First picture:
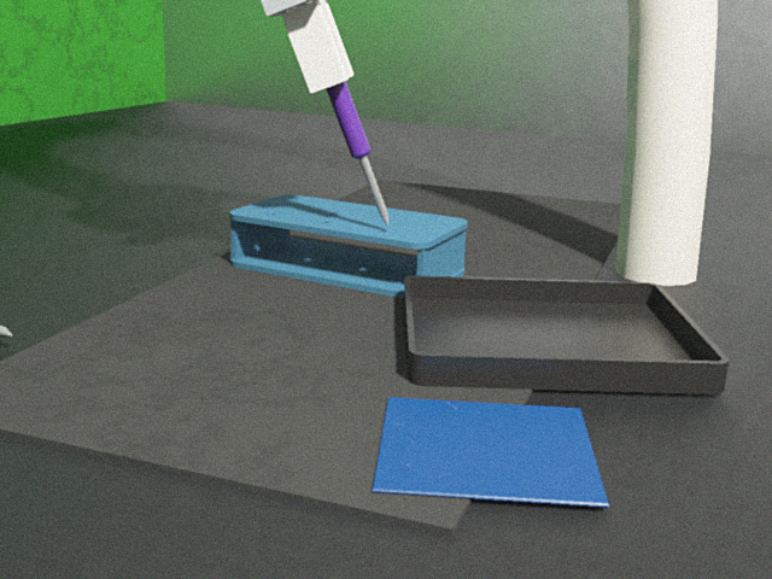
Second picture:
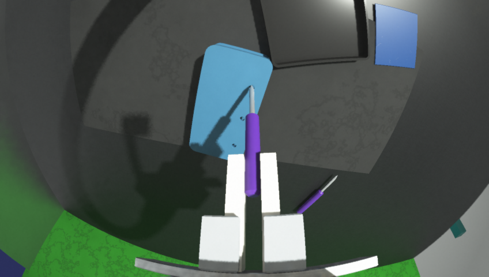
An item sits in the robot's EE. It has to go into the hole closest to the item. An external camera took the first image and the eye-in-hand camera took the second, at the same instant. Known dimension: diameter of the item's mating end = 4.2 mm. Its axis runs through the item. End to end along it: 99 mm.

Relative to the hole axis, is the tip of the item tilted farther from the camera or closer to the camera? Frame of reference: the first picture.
closer

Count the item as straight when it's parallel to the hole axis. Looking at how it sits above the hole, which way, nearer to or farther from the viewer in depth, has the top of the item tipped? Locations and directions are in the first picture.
Away from the viewer

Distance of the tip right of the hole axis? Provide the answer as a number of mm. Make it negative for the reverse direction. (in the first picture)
+3

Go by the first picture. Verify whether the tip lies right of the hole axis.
yes

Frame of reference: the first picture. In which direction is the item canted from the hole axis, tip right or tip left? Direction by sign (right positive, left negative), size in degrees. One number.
+21.9

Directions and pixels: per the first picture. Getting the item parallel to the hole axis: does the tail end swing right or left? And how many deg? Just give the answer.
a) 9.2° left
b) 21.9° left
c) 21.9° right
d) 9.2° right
c
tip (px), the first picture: (388, 226)
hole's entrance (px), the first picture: (381, 230)
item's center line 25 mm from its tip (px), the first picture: (370, 179)
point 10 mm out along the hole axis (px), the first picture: (382, 211)
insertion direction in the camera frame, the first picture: [-0.03, 0.95, 0.30]
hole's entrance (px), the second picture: (251, 87)
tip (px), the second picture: (251, 85)
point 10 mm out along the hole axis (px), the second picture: (251, 91)
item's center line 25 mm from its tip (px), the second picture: (251, 104)
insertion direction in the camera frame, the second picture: [0.06, -0.54, 0.84]
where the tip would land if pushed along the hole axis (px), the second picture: (251, 84)
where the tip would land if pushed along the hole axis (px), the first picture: (388, 231)

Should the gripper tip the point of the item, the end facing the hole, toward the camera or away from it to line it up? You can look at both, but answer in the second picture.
Away from it

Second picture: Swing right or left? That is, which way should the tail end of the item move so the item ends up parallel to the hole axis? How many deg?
4.2° left

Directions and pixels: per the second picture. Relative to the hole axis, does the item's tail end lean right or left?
right
